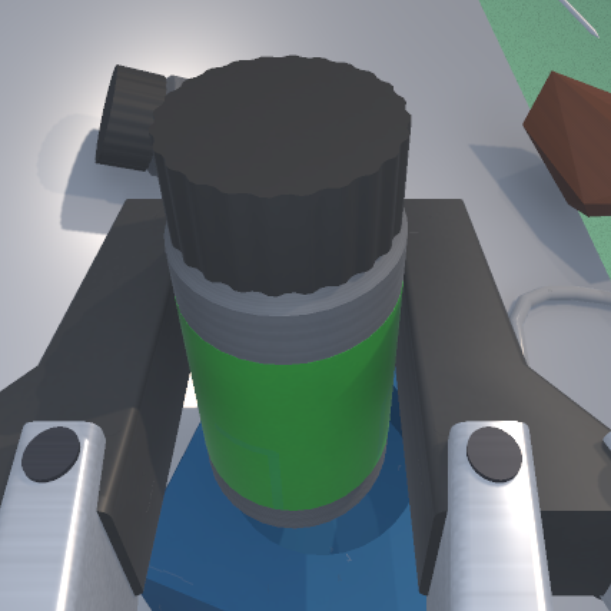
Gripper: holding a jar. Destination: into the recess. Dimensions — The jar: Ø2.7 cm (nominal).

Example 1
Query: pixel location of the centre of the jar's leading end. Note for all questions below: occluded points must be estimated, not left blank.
[298, 439]

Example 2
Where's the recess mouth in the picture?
[323, 443]

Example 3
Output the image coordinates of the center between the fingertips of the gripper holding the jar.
[296, 246]

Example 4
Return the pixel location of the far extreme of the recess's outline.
[313, 358]

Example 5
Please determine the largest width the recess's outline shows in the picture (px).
199 px

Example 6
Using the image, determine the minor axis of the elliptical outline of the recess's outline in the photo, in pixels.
193 px

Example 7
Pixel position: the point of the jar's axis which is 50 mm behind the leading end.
[285, 187]

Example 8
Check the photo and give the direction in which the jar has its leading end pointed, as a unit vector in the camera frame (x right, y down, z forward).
[0.00, 0.82, 0.57]

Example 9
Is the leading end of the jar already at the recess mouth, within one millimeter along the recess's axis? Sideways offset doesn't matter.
Yes

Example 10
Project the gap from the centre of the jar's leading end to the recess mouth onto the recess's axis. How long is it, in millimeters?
0.8 mm

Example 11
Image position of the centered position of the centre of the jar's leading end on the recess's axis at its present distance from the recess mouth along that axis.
[323, 441]

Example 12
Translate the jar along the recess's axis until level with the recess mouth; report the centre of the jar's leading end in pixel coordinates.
[298, 442]

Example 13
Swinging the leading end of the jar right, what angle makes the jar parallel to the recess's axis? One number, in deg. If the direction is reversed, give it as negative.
2.2

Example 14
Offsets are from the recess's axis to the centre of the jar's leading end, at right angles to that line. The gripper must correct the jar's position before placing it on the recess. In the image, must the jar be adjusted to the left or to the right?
To the right

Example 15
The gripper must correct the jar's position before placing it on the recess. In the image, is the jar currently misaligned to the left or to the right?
To the left

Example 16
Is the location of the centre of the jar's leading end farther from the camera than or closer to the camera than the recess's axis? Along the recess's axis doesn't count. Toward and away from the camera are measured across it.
Farther

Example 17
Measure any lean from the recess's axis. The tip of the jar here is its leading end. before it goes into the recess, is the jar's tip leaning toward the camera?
yes

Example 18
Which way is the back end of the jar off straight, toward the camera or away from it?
Away from the camera, by 2.7°.
